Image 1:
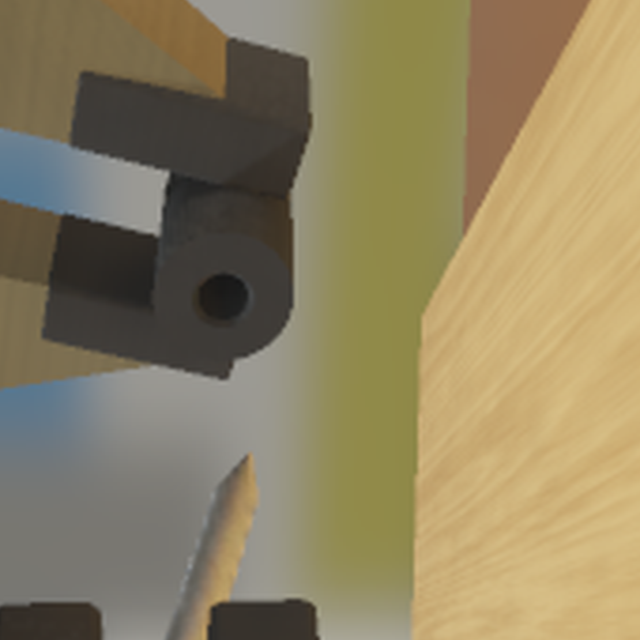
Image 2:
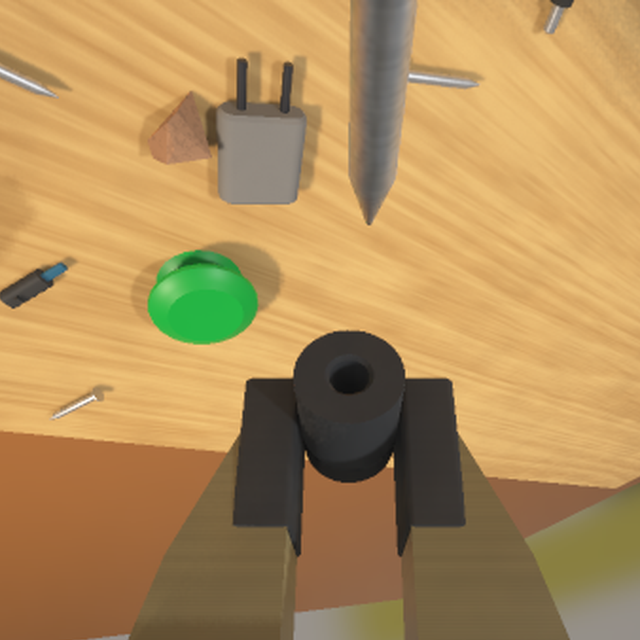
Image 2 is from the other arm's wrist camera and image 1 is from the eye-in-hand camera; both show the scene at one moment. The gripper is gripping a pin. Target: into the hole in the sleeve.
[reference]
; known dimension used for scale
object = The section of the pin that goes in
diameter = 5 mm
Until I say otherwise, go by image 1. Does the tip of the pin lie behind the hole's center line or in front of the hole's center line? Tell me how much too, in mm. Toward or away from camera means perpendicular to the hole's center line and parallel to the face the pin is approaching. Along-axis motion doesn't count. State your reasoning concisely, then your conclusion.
Image 1: leading end at (249, 455), hole at (223, 300)
Image 2: leading end at (369, 222), hole at (349, 374)
Let g be the gap along the axis, d the offset away from image 1's camera, and s the offset to the right in image 1
s ≈ 3.8 mm
In image 1 it looks 16.1 mm out along the axis: 0.55 g + 0.84 d - 0.02 s = 16.1
In image 2 it looks 2.3 mm across the axis (right is positive): 0.97 d - 0.25 s = 2.3
Solving: g = 24.3 mm, d = 3.4 mm
Answer: Behind, 3.4 mm
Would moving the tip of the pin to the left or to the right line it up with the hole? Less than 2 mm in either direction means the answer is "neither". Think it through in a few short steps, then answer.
Leading end at (249, 455), hole at (223, 300)
Gap along the axis ≈ 24.5 mm
Pushed straight in, it lands at (252, 324)
Its miss has a component of 30.1 px to the right
Scale that way ≈ 7.99 px/mm
Offset = 30.1 / 7.99 = 3.8 mm
Answer: Left
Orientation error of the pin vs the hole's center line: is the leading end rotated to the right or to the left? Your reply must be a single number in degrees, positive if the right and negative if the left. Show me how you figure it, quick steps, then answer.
Leading end at (249, 455)
20 mm back along its center line: (210, 577)
If it were straight, that would be at (247, 586)
The difference has a component of 36.9 px to the left
At about 9.76 px/mm, that's 36.9 / 9.76 = 3.8 mm
Its tail end leans asin(3.8 / 20) = 11° that way, so its leading end points to the right
Answer: +11
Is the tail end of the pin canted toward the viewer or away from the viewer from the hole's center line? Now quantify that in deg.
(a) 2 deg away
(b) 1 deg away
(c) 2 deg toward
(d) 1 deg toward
c
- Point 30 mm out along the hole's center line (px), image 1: (215, 464)
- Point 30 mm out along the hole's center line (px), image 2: (349, 209)
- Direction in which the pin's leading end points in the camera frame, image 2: [-0.01, 0.27, 0.96]
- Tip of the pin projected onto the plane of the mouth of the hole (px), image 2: (363, 351)
